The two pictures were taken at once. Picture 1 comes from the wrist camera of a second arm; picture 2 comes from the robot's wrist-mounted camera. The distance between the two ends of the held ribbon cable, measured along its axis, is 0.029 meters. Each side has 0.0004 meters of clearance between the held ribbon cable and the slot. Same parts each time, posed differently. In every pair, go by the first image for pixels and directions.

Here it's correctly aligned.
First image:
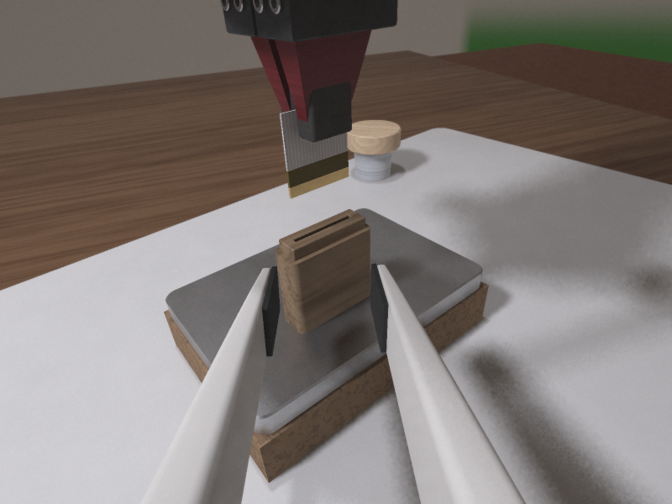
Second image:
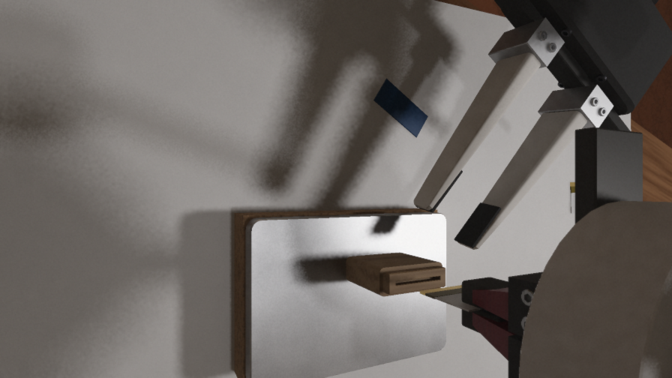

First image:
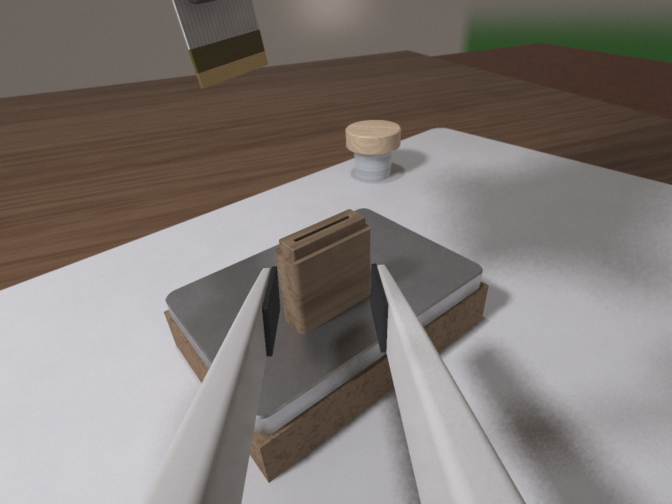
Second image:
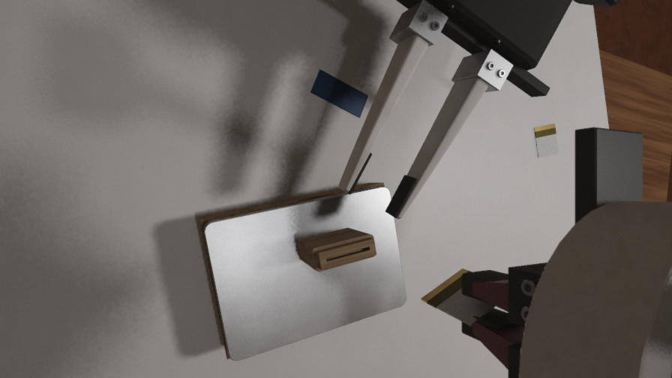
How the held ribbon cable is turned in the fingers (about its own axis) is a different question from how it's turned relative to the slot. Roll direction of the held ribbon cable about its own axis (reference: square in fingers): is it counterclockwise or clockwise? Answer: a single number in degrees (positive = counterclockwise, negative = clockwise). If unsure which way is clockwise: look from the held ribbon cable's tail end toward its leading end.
26
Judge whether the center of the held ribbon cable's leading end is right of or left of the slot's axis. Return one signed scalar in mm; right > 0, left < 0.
-23
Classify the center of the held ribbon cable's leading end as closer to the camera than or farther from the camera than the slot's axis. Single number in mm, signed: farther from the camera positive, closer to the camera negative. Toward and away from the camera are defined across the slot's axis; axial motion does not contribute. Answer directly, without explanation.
-3
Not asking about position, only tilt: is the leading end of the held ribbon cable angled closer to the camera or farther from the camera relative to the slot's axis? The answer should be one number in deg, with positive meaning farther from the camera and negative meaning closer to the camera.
-1
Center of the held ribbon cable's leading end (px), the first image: (236, 75)
